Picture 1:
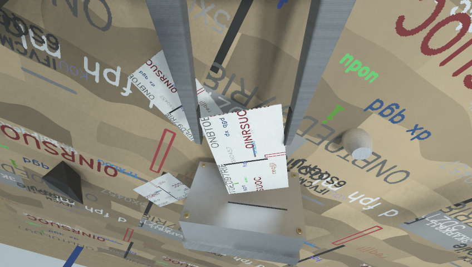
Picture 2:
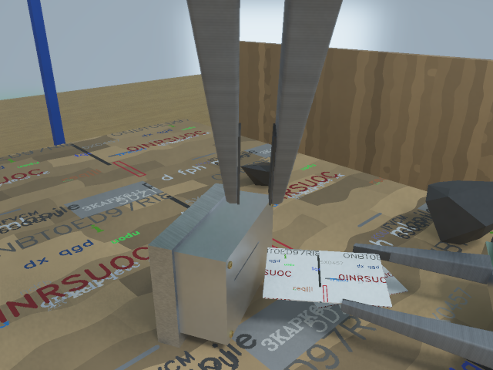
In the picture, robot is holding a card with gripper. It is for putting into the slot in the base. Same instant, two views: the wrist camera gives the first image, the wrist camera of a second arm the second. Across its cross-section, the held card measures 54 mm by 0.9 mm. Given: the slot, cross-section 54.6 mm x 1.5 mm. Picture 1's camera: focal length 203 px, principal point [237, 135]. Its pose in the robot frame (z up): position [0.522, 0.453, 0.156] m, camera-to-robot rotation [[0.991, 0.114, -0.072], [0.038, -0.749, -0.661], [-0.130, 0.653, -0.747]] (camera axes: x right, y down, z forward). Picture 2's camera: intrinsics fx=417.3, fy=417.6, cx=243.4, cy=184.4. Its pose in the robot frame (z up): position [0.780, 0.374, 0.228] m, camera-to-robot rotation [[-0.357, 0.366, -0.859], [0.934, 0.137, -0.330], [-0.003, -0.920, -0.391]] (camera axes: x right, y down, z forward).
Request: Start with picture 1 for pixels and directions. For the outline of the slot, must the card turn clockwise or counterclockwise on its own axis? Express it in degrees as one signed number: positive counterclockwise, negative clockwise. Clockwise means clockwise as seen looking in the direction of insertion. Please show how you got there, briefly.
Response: Across its tip, its midline runs from [230, 193] to [286, 186]
Matched to the slot, that would run from [230, 190] to [287, 190]
So it's rolled about 7° counterclockwise
Answer: -7
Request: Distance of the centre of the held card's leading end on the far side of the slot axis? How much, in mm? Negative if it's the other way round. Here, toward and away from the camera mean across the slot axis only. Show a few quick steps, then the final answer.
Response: Picture 1: tip at [258, 190], slot at [257, 205]
Picture 2: tip at [265, 271], slot at [247, 259]
Let g be the gap along the axis, d the offset away from picture 1's camera, and s the offset to the right in picture 1
s ≈ -1.3 mm
In picture 1 it looks 13.2 mm out along the axis: 0.5 g + 0.86 d + 0.01 s = 13.2
In picture 2 it looks 14.4 mm out along the axis: 0.96 g + 0.14 d - 0.24 s = 14.4
Solving: g = 13.6 mm, d = 7.5 mm
Answer: 7.5
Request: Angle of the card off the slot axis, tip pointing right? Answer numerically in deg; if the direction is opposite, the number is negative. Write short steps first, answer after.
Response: Tip at [258, 190]
50 mm back along its center line: [248, 151]
If it were straight, that would be at [264, 151]
The difference has a component of 15.5 px left
At about 1.35 px/mm, that's 15.5 / 1.35 = 11.5 mm
Its rear end leans asin(11.5 / 50) = 13° that way, so its tip points right
Answer: 13
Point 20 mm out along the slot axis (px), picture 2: [273, 264]
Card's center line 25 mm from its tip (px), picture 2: [299, 273]
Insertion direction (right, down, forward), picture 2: [-0.94, -0.13, 0.32]
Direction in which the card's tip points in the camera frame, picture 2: [-0.99, -0.04, 0.11]
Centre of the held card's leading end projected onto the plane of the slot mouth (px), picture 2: [247, 267]
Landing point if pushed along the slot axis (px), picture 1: [256, 198]
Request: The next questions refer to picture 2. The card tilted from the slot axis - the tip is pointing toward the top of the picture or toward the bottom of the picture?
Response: Down
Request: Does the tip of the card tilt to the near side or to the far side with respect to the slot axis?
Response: Near side
